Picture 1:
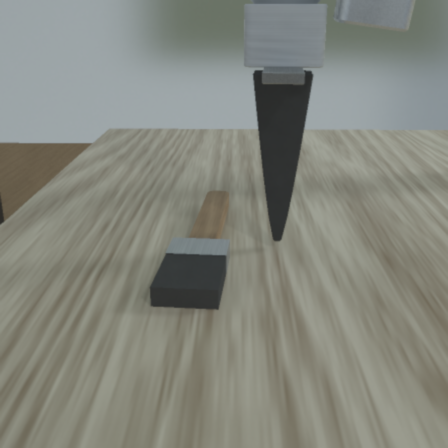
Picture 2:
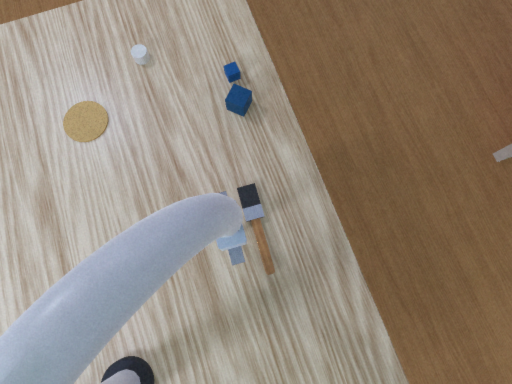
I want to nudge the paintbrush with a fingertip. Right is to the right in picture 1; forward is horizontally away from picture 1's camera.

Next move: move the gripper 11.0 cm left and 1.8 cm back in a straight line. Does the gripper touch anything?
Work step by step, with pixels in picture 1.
Path of the gripper's tip: (277, 239) to (112, 250)
Height above the table: 0.6 cm to 0.6 cm
After 3.9 cm, a finger hits the paintbrush at (216, 235).
Answer: Yes
